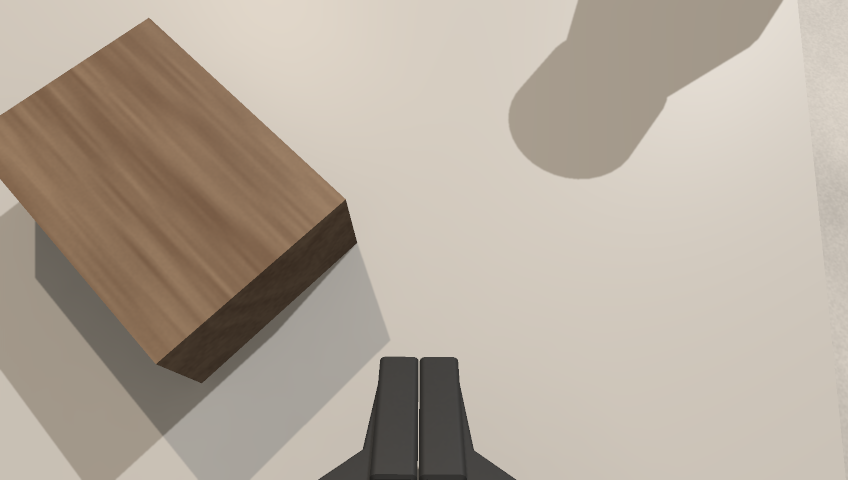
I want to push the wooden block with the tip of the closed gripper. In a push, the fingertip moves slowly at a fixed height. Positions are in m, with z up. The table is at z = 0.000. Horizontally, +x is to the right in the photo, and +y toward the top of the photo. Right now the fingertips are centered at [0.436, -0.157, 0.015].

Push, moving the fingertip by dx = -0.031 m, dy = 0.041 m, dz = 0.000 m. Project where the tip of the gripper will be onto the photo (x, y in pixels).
[277, 203]

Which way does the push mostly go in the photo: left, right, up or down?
up

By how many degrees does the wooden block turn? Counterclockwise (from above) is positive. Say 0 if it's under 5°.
16
